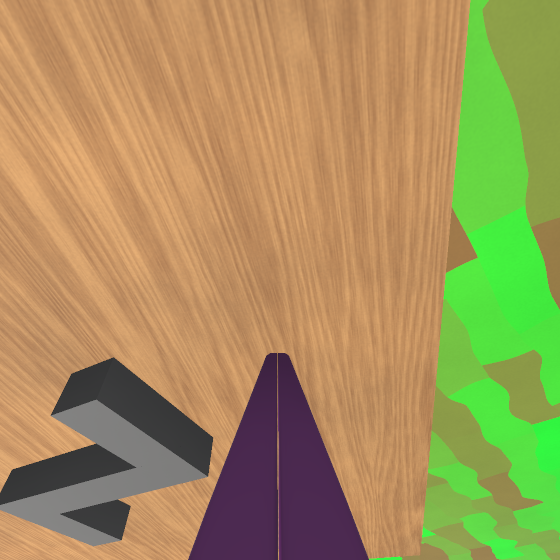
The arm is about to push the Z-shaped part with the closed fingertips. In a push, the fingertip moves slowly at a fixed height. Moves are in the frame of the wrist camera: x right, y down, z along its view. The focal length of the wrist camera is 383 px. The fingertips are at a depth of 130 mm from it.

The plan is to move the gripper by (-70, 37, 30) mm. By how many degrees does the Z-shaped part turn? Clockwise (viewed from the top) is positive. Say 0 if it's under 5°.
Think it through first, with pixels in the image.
The push goes from (277, 356) to (111, 431).
In the image, it goes mostly left.
The center of mass is at (101, 472).
The push's line passes above the center of mass.
Pushing left, above the center of mass, turns it counterclockwise.
Answer: -9
